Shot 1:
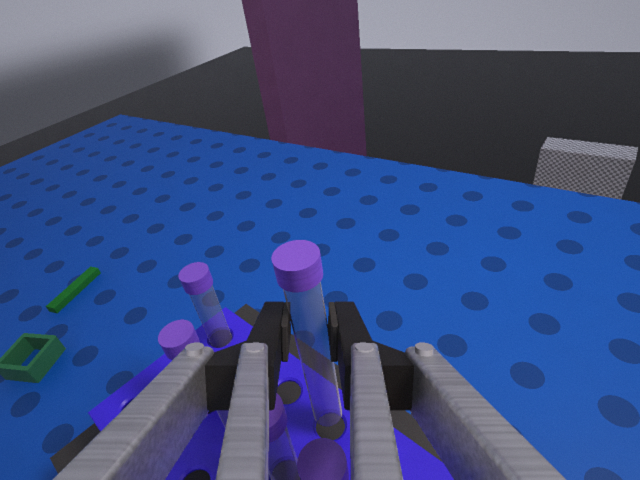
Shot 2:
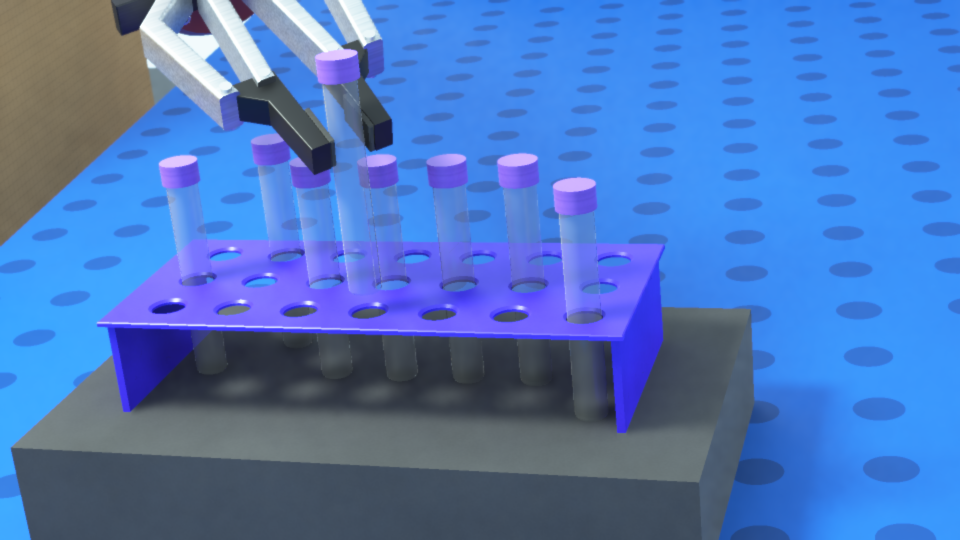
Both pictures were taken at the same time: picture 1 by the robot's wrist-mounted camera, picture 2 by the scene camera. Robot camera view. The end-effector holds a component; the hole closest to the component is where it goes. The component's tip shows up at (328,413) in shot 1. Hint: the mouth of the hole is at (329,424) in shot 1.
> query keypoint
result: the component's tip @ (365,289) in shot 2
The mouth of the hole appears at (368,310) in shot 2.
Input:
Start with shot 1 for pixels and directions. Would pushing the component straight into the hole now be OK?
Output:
Yes. It's lined up and straight, so guide it straight in.
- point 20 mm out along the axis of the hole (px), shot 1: (324,399)
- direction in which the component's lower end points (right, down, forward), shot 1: [0.14, 0.79, 0.60]
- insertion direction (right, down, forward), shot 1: [0.14, 0.79, 0.60]
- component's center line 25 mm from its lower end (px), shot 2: (357,225)
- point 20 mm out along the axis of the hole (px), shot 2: (362,259)
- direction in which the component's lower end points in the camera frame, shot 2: [0.09, 0.93, 0.37]
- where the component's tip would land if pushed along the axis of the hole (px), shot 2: (368,311)
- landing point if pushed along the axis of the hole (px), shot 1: (330,424)

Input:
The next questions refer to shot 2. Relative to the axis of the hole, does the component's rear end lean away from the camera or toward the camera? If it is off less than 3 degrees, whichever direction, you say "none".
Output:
none

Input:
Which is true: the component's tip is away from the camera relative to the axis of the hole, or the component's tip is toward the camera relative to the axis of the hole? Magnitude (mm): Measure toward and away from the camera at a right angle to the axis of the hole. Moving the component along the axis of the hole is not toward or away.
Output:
0.3 mm toward
